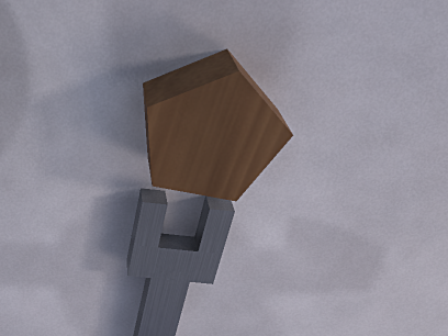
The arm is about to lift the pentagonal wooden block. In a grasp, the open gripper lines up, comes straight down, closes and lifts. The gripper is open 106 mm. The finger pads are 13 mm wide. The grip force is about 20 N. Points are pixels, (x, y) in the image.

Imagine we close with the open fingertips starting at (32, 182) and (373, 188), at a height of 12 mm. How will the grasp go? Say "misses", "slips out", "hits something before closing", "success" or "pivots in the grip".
success
